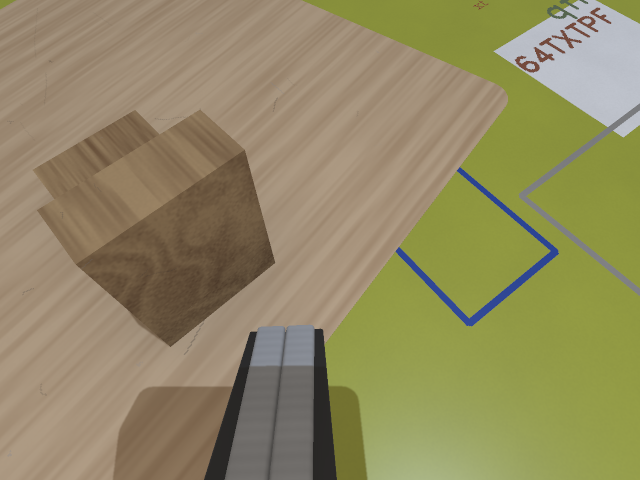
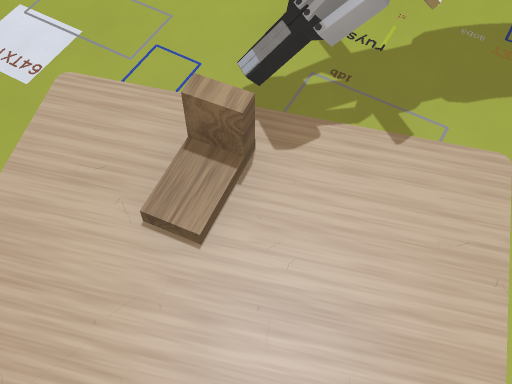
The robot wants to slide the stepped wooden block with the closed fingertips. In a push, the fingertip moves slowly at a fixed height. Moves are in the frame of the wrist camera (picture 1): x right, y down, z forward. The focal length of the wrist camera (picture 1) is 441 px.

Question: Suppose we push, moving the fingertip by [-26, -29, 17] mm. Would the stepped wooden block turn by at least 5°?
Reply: No.
